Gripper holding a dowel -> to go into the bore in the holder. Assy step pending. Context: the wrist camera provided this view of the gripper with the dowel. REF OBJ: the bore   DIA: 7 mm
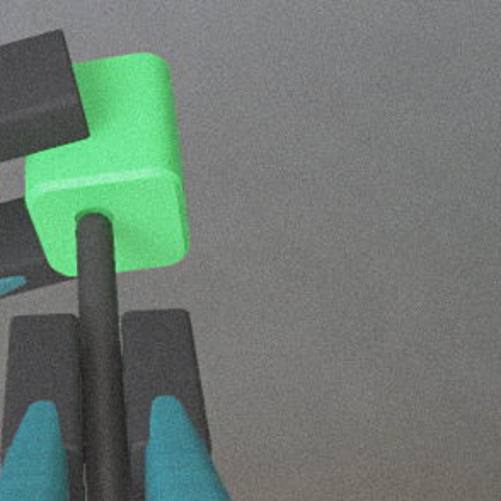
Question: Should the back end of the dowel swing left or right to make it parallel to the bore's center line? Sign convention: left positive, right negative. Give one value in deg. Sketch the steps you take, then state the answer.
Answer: Tip at (93, 215)
50 mm back along its center line: (107, 488)
If it were straight, that would be at (104, 484)
The difference has a component of 2.7 px right
At about 6.59 px/mm, that's 2.7 / 6.59 = 0.4 mm
Its back end leans asin(0.4 / 50) = 0° that way
Final answer: 0
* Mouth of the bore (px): (94, 218)
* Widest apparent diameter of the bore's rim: 39 px
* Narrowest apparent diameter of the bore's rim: 23 px
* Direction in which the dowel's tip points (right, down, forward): [-0.04, -0.90, 0.44]
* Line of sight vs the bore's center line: 54°

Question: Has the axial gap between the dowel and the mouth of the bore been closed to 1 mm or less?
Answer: Yes
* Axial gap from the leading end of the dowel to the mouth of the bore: 0.2 mm
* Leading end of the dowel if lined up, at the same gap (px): (94, 219)
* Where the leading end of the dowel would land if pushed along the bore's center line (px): (93, 214)
